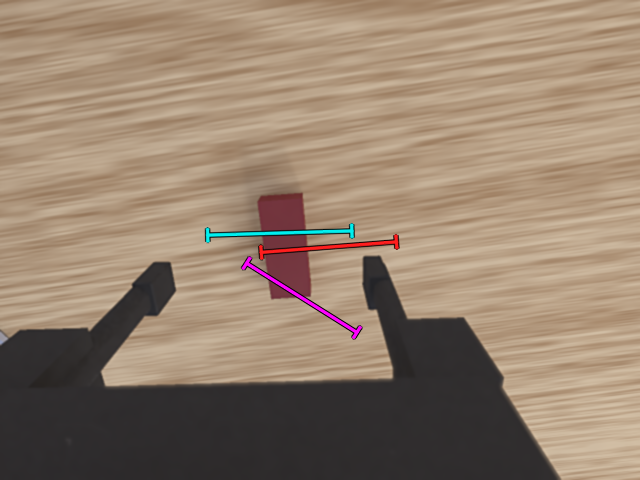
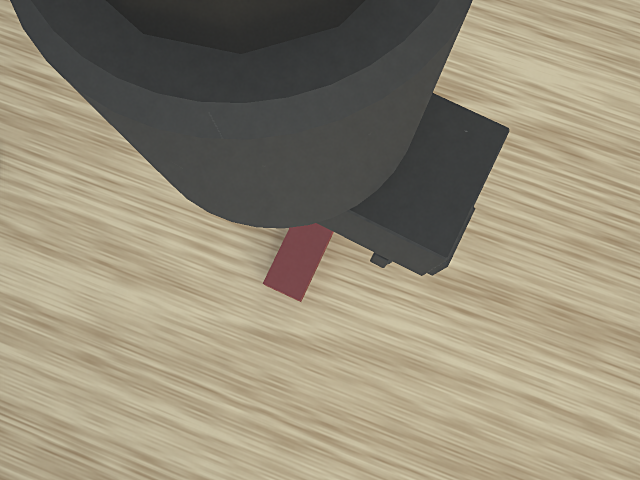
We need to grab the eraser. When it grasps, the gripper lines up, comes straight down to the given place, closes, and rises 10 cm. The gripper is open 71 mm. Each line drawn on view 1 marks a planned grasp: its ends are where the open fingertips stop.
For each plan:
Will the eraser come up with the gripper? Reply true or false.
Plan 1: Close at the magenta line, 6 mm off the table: false
